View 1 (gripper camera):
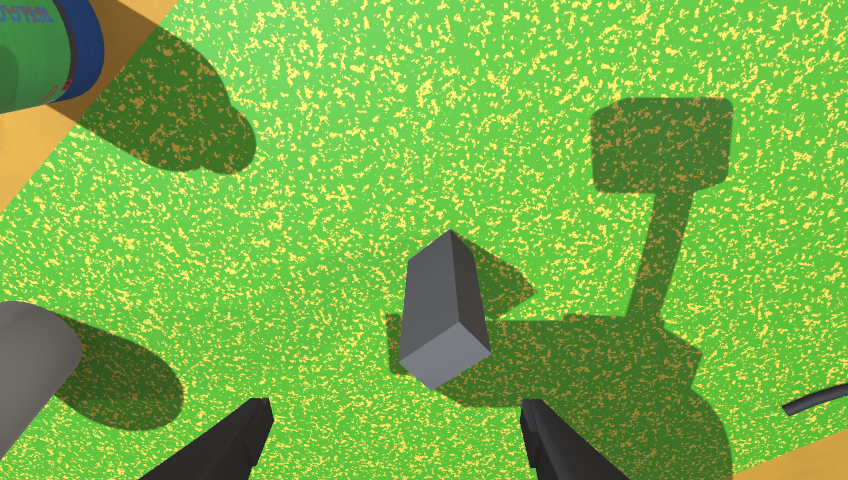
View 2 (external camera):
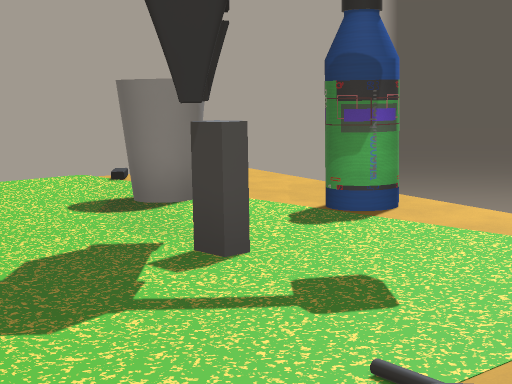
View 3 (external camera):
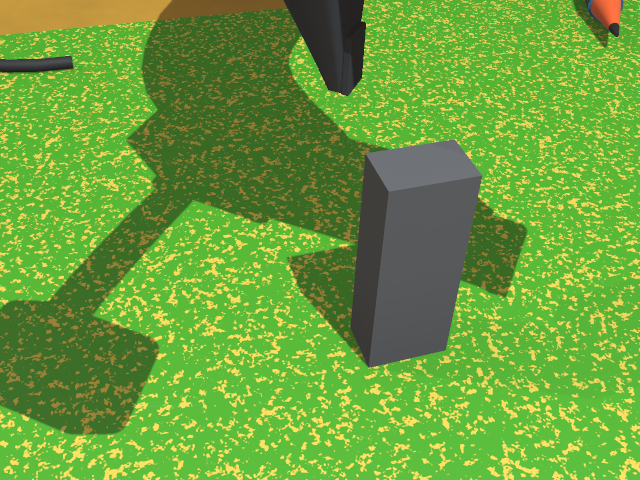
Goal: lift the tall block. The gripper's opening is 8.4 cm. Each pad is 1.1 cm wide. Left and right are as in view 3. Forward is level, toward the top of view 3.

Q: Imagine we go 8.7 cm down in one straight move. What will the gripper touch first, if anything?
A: The tall block
